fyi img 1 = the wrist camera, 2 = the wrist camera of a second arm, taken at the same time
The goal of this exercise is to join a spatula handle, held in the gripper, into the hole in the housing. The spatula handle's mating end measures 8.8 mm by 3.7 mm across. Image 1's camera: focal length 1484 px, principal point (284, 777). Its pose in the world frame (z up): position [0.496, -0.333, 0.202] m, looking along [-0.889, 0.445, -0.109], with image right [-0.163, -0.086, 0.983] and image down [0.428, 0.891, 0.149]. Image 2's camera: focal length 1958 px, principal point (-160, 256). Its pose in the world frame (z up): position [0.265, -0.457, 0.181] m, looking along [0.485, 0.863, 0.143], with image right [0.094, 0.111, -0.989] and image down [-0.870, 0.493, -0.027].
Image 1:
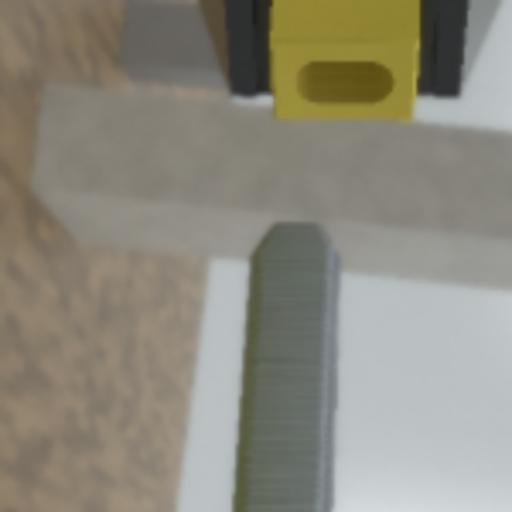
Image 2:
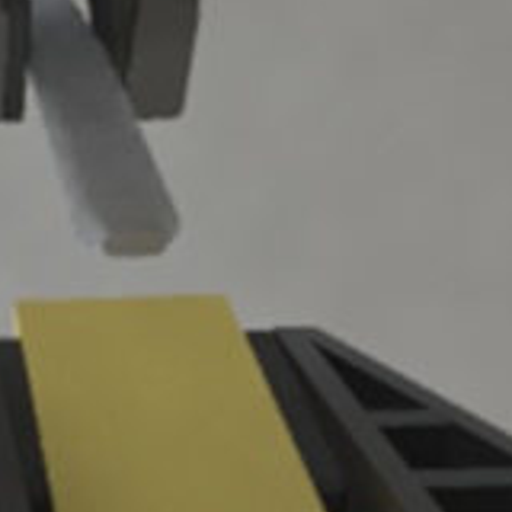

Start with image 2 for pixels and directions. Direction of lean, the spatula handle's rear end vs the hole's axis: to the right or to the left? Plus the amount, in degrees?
0°
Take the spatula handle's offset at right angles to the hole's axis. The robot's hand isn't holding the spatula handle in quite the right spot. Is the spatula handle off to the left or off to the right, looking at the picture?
It's off to the right.
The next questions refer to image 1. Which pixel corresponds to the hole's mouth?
(344, 82)
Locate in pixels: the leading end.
(297, 230)
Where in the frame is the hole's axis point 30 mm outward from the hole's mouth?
(336, 306)
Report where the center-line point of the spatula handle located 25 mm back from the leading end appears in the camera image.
(286, 437)
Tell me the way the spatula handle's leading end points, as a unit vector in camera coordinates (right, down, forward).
[0.04, -0.90, 0.43]
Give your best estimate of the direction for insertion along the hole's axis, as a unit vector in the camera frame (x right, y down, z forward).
[0.04, -0.90, 0.43]
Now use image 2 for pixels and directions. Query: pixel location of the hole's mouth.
(117, 357)
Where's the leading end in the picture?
(134, 244)
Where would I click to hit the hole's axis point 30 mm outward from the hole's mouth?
(73, 208)
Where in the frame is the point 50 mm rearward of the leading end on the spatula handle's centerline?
(69, 67)
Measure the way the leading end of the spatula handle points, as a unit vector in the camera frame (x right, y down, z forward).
[0.00, 0.38, -0.93]
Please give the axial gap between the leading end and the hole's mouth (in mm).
20.7 mm
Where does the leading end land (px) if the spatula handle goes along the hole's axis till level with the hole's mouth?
(173, 352)
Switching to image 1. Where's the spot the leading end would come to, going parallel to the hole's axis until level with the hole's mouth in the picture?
(305, 80)
